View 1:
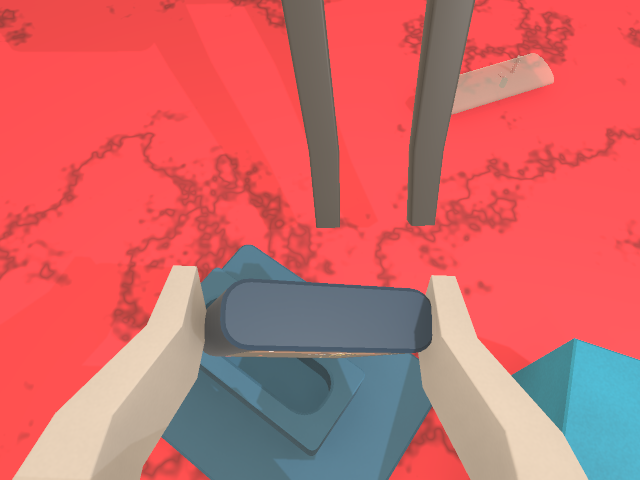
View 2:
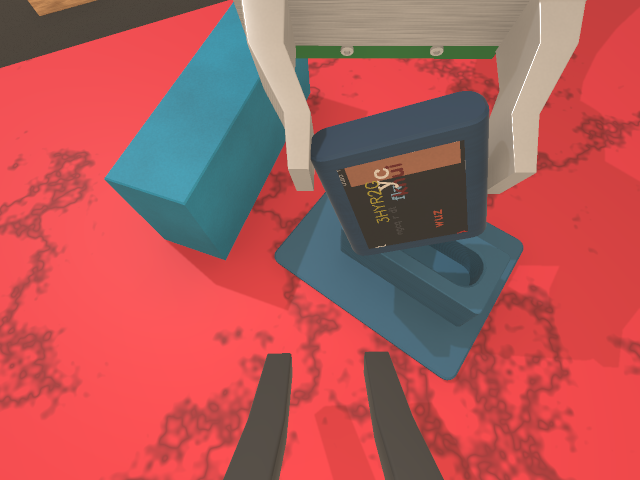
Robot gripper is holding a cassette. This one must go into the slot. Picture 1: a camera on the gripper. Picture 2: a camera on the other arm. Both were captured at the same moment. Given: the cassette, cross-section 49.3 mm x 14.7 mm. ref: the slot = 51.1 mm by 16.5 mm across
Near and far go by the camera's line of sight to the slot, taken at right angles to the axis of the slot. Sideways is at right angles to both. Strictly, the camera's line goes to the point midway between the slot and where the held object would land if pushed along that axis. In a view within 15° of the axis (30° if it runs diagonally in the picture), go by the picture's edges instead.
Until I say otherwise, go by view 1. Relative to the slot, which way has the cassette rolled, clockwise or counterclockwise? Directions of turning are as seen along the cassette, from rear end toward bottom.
Counterclockwise
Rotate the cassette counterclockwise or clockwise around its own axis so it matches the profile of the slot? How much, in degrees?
Clockwise, 38 degrees
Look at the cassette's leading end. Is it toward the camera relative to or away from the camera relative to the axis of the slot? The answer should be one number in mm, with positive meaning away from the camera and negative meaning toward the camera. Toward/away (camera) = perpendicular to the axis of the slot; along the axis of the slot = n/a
1
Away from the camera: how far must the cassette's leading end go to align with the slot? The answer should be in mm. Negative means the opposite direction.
-1
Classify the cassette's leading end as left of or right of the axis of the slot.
Right
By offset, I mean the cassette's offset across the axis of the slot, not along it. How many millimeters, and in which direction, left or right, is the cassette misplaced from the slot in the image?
7 mm, right
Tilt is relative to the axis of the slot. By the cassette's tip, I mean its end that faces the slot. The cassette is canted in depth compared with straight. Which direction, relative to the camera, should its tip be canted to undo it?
Toward the camera
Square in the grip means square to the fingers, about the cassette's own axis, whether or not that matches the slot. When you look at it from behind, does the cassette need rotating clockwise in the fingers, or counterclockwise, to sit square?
clockwise
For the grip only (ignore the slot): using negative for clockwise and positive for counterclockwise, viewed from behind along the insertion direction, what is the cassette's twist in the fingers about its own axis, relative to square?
2°
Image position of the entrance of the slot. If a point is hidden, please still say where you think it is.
(261, 351)
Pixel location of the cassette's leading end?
(278, 332)
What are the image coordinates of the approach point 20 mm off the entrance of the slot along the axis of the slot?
(256, 334)
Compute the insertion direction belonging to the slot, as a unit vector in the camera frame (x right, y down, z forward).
[-0.01, 0.46, 0.89]
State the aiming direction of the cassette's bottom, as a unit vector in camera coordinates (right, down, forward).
[-0.30, 0.25, 0.92]
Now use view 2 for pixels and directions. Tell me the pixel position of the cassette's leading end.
(415, 232)
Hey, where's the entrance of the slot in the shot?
(423, 241)
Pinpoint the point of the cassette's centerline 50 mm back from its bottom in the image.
(392, 127)
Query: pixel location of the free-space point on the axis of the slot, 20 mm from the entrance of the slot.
(435, 218)
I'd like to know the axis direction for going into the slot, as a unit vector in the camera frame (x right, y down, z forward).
[0.03, 0.44, 0.90]
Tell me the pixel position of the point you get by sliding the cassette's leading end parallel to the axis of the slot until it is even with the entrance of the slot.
(409, 246)
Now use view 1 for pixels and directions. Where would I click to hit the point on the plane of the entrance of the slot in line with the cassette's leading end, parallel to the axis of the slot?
(280, 344)
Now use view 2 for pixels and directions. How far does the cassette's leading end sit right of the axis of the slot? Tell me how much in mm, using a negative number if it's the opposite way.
-4
